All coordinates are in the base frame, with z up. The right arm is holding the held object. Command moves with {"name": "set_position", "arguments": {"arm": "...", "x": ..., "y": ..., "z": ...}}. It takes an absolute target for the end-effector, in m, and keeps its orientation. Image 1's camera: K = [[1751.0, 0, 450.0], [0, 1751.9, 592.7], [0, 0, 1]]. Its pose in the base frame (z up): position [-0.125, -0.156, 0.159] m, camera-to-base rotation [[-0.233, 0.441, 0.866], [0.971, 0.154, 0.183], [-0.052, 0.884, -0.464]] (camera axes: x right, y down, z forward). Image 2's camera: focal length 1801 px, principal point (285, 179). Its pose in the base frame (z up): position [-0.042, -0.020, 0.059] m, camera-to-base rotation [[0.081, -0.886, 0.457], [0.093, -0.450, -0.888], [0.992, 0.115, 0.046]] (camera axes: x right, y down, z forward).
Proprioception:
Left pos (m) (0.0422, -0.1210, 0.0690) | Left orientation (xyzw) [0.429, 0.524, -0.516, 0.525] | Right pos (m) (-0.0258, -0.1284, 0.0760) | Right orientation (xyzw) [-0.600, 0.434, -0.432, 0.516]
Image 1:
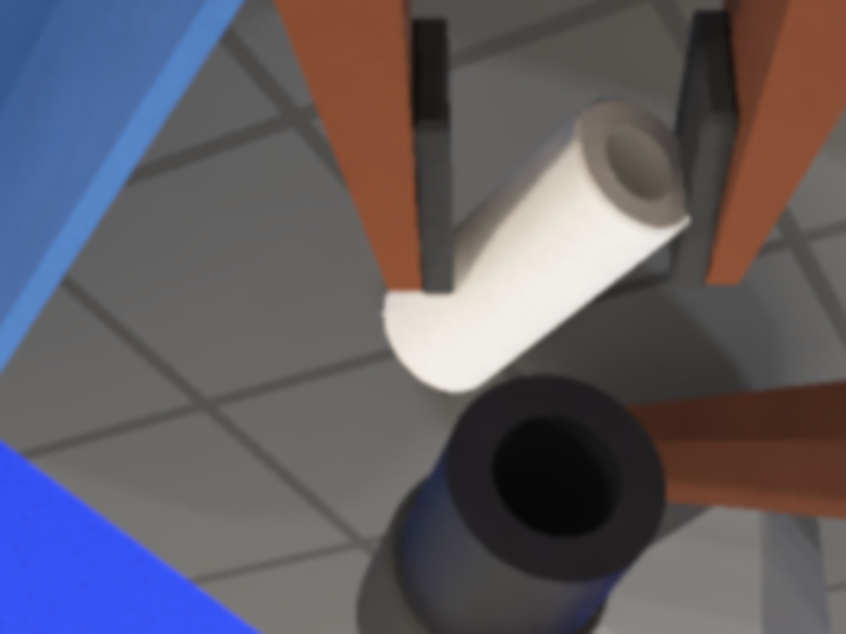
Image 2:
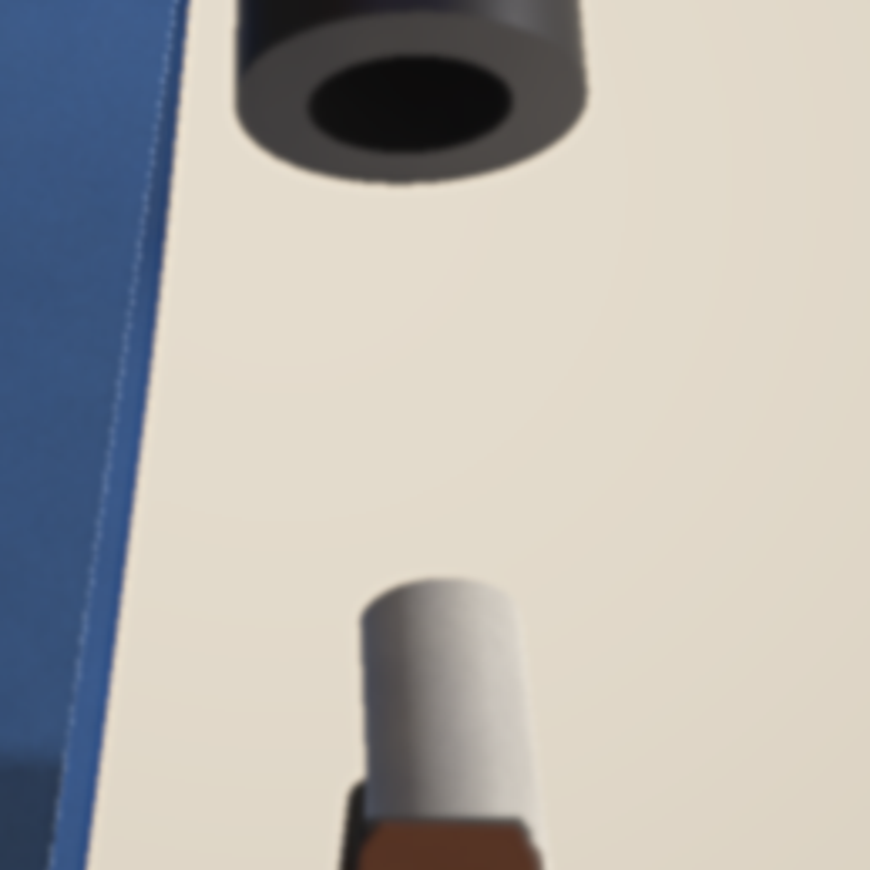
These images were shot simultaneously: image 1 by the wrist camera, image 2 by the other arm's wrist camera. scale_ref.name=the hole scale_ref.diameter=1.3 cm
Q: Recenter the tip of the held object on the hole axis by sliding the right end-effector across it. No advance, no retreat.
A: {"name": "set_position", "arguments": {"arm": "right", "x": -0.0261, "y": -0.1108, "z": 0.0723}}

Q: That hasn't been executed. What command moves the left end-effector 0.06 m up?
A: {"name": "set_position", "arguments": {"arm": "left", "x": 0.0422, "y": -0.1210, "z": 0.1290}}
